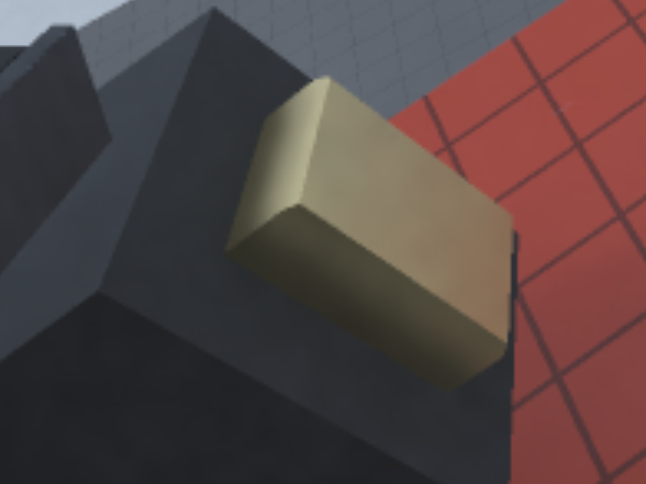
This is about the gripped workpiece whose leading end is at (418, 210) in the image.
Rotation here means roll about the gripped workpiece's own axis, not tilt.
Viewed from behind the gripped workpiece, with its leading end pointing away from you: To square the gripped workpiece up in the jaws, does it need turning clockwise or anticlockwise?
Clockwise
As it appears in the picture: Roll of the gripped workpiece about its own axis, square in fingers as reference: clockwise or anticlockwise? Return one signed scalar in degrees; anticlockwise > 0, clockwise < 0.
-7
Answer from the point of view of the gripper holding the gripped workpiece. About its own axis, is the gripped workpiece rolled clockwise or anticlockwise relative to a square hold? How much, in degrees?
Anticlockwise, 7°
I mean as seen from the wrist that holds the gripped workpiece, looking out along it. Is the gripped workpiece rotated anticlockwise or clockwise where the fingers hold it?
Anticlockwise
